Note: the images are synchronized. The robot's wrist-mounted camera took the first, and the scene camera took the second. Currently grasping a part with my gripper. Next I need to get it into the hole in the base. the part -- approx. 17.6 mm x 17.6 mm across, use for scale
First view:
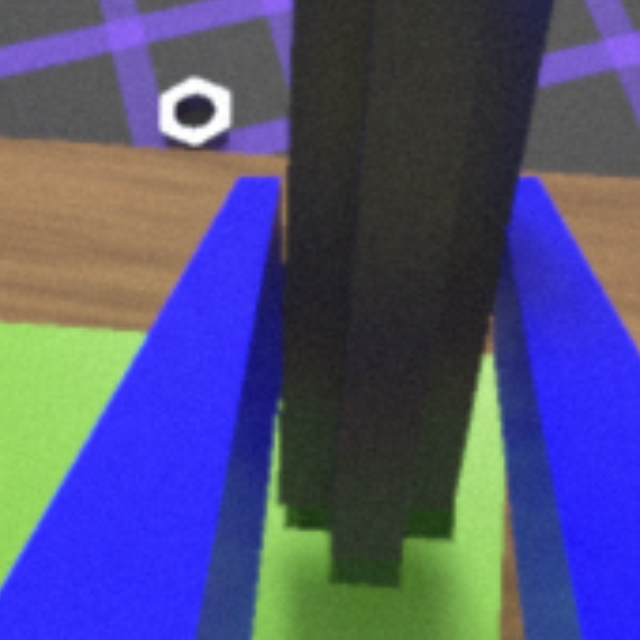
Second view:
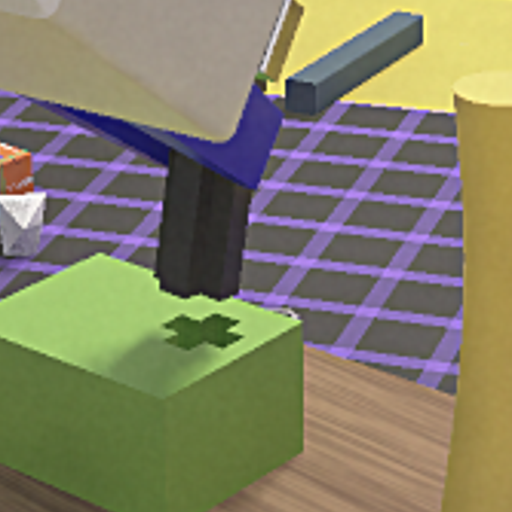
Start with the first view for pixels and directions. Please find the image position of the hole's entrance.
(371, 500)
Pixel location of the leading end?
(365, 476)
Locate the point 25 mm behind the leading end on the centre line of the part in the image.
(380, 339)
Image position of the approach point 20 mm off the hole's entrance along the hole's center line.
(369, 432)
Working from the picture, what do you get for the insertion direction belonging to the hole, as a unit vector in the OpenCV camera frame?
[0.00, 0.56, 0.83]
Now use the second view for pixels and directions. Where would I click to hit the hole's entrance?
(202, 331)
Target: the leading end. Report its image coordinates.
(195, 286)
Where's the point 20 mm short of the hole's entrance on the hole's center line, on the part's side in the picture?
(199, 248)
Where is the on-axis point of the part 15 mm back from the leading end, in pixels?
(204, 221)
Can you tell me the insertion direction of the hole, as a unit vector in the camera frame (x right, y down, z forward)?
[0.04, 0.94, 0.35]
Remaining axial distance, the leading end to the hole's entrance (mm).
11.3 mm
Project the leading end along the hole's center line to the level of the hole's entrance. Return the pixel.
(196, 333)
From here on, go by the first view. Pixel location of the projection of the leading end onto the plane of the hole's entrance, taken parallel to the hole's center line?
(366, 512)
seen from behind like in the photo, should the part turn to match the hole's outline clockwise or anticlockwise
clockwise
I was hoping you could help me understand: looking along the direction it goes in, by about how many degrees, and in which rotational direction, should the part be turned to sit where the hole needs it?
4.2° clockwise
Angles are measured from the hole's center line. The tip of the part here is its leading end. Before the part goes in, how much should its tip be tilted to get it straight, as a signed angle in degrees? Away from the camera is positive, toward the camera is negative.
+8.9°
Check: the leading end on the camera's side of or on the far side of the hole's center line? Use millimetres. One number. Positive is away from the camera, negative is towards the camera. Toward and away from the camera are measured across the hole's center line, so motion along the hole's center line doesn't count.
-1.3
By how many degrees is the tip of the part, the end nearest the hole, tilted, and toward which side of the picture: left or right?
4.0° to the left
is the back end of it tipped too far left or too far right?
right
